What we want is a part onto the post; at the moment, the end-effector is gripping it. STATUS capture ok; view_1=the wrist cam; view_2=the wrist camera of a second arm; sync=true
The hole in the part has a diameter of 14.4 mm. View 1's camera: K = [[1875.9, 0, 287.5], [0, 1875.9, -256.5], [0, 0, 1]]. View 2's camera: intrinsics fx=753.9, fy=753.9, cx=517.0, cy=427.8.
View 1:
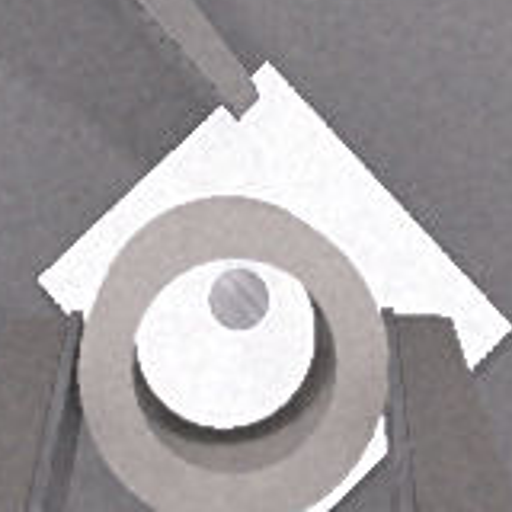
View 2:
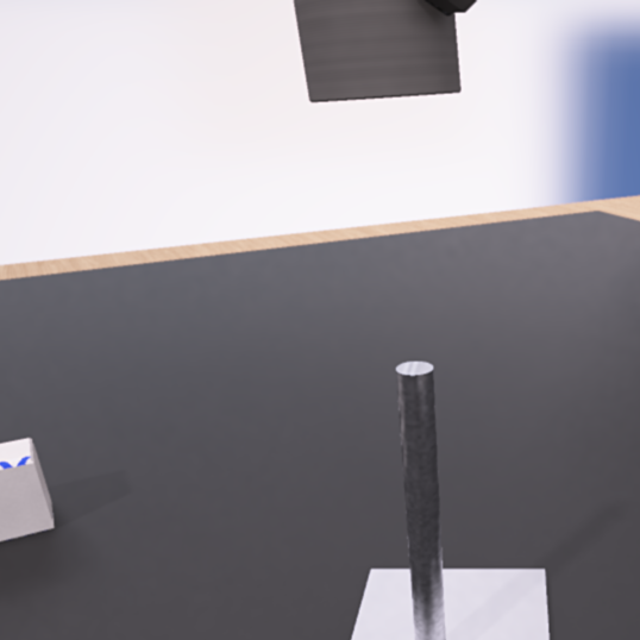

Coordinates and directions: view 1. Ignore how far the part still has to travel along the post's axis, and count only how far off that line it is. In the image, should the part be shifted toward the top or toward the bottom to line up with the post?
Toward the bottom
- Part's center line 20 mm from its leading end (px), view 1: (234, 364)
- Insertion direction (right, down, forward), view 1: [0.00, 0.17, 0.98]
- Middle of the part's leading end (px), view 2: (386, 97)
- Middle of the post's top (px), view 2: (414, 368)
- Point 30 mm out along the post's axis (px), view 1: (229, 340)
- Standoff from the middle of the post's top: 42.4 mm
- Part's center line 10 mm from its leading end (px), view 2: (377, 19)
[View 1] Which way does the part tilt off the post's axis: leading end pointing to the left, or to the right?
Left
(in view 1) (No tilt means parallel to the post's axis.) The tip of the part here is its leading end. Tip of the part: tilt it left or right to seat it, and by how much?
Right by 3.8°
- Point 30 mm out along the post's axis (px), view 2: (404, 185)
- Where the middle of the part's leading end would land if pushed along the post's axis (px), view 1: (240, 276)
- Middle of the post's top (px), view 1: (238, 299)
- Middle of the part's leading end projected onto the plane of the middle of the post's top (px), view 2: (404, 371)
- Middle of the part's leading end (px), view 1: (225, 333)
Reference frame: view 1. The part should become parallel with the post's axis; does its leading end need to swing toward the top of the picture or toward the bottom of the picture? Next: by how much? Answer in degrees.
Up, 1.4 degrees
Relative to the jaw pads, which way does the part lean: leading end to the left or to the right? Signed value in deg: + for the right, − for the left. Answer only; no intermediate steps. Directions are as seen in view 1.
-3.8
